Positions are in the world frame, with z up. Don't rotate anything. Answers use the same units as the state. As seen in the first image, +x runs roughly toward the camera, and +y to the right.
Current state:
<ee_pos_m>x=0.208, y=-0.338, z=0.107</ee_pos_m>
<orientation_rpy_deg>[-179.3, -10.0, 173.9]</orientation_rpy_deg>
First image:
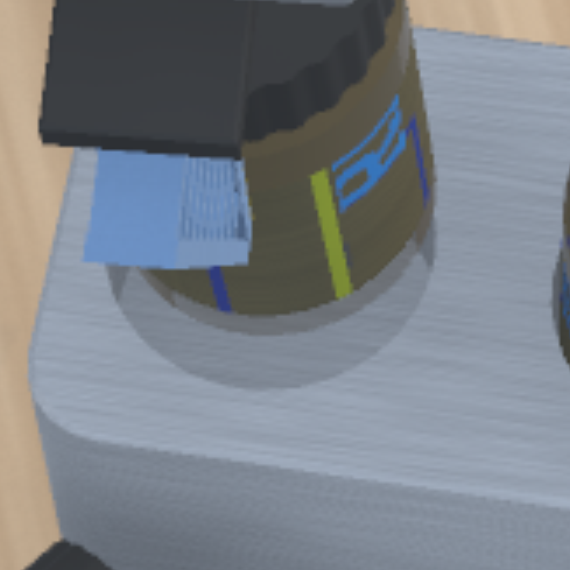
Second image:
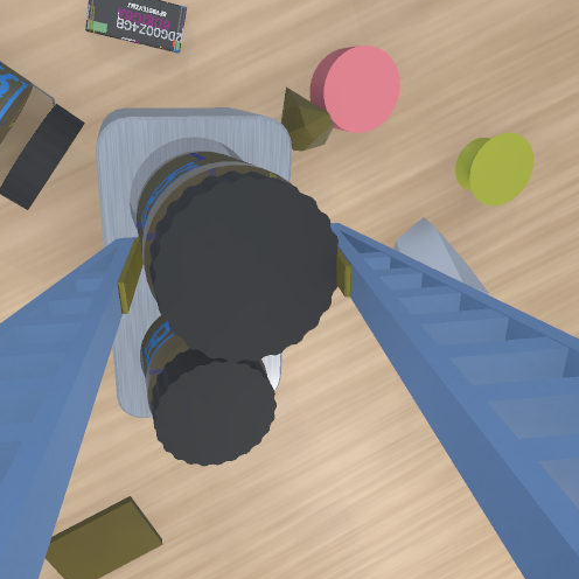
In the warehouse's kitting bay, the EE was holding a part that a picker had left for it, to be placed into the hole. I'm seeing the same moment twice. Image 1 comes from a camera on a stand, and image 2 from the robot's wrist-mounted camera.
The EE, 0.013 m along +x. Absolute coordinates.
x=0.221, y=-0.338, z=0.107
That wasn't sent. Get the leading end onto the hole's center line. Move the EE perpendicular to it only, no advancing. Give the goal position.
x=0.208, y=-0.340, z=0.107
